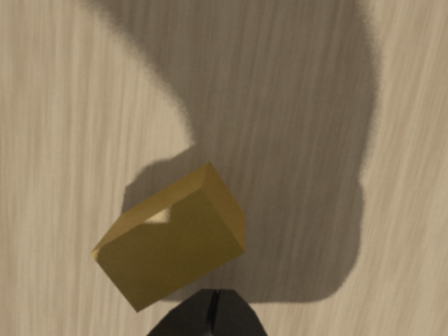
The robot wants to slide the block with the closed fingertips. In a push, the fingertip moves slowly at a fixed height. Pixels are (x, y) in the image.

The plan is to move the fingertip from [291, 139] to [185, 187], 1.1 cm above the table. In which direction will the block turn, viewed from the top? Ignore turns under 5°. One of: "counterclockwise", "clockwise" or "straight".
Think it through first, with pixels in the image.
In the image, it goes mostly left.
The center of mass is at [176, 231]. Projected to the push's height, it's at [178, 225].
The push's line passes above the center of mass.
Pushing left, above the center of mass, turns it counterclockwise.
Answer: counterclockwise
